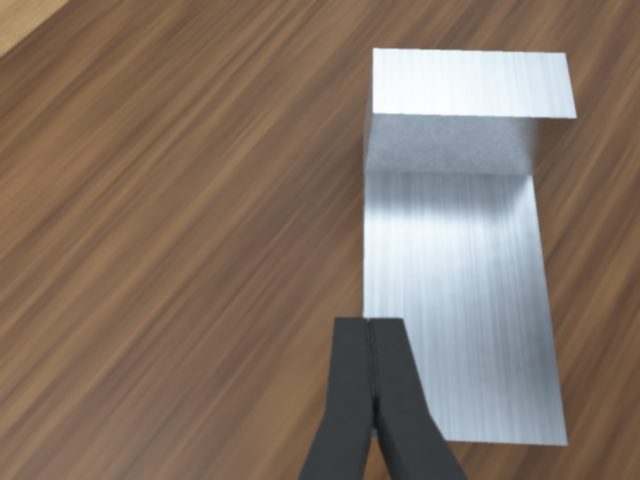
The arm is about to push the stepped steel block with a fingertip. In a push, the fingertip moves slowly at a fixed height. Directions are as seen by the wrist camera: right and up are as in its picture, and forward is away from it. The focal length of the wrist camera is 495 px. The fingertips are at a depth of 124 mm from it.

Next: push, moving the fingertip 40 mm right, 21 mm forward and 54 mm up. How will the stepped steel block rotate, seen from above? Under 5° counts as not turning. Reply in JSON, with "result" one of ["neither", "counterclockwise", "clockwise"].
{"result": "neither"}
